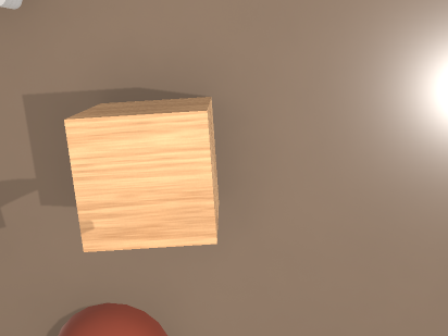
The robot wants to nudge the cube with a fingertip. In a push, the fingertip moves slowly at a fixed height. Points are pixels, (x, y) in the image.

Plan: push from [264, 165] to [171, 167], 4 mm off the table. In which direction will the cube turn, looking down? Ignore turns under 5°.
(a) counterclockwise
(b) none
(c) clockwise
c
